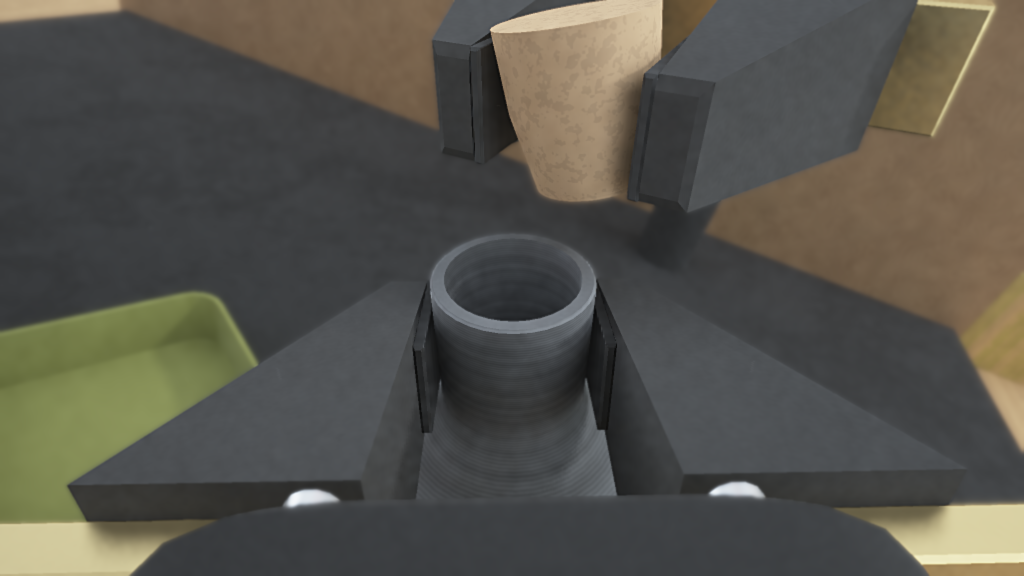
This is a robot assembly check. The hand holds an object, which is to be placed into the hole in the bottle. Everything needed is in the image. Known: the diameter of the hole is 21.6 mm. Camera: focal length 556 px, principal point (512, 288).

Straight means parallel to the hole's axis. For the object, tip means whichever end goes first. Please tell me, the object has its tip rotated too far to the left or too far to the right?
Too far to the right.
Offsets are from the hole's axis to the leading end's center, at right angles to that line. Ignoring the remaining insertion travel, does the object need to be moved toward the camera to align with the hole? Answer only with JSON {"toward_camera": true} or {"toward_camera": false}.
{"toward_camera": true}
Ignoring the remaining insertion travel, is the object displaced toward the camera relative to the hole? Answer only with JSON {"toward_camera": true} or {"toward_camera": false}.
{"toward_camera": false}
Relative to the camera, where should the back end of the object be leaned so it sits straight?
Toward the camera
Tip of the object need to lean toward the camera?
No
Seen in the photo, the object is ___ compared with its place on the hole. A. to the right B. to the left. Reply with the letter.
A
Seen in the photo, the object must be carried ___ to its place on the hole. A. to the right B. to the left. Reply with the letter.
B
